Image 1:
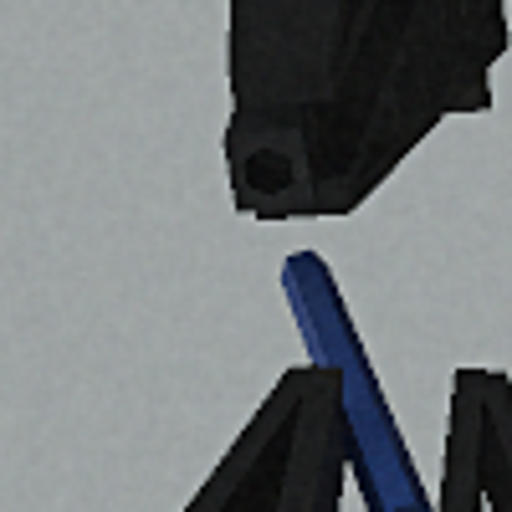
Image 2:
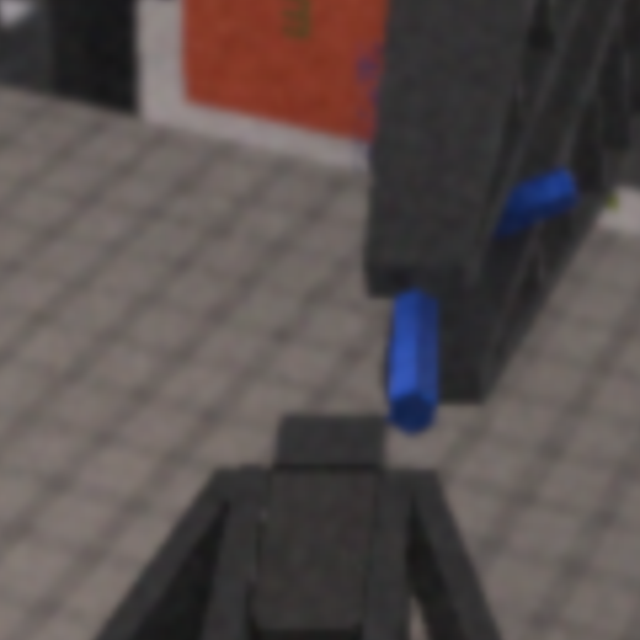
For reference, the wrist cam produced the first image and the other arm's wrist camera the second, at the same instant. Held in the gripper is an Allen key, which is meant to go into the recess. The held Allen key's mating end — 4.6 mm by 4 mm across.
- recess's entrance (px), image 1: (268, 171)
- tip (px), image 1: (303, 270)
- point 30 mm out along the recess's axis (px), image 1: (222, 328)
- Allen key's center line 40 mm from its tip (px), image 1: (387, 479)
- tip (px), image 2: (412, 413)
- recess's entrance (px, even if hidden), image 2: (334, 451)
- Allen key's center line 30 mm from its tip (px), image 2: (416, 305)
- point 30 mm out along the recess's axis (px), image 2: (361, 249)
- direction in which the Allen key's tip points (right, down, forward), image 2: [0.04, 0.33, -0.94]
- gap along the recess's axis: 10 mm
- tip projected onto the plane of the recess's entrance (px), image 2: (405, 488)
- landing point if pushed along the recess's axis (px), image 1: (315, 220)
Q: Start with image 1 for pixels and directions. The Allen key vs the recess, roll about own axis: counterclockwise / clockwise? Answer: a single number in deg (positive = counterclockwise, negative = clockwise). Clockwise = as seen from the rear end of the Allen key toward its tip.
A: -23
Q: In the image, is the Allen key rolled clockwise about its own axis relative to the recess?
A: yes
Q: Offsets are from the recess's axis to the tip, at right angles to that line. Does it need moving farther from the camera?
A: No.
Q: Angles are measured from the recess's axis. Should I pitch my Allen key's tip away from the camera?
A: No.
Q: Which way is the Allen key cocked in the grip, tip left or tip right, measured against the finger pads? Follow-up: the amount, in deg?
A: left, 17°
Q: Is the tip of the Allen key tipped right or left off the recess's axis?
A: left
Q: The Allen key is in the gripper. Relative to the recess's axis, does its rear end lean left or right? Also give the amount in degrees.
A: right, 14°
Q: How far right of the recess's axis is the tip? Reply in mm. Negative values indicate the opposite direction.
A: 5
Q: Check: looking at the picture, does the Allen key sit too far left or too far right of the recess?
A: Too far right
